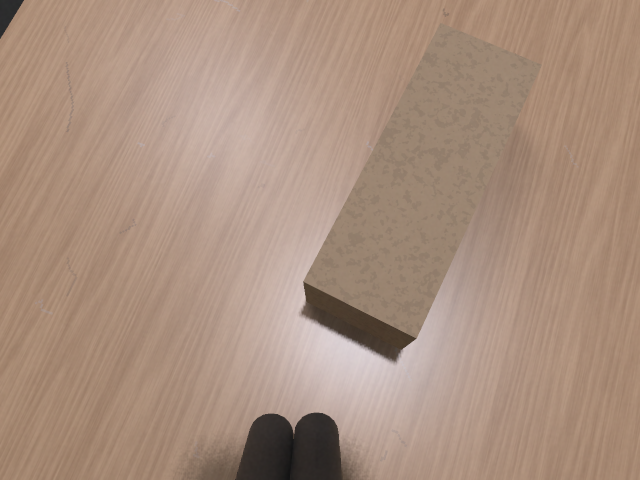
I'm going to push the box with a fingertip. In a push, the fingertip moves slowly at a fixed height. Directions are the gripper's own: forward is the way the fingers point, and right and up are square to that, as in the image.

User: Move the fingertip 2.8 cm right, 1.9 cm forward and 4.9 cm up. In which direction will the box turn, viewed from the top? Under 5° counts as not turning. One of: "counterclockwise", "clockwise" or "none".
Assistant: none
